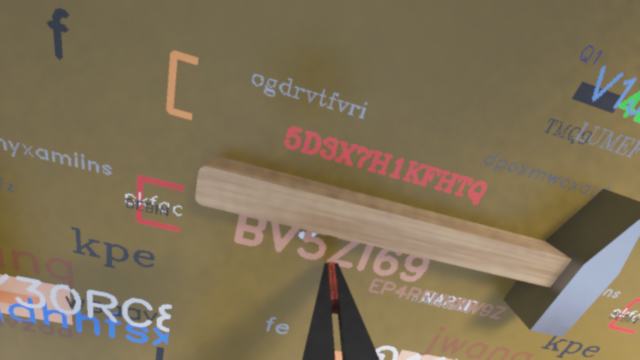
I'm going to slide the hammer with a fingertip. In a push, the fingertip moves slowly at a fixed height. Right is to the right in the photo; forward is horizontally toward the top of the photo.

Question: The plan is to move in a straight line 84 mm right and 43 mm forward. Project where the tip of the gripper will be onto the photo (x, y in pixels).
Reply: (485, 203)

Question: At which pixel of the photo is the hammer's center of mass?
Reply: (543, 268)

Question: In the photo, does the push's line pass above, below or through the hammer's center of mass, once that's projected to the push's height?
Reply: Above it

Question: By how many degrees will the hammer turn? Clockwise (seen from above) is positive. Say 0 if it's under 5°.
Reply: 33
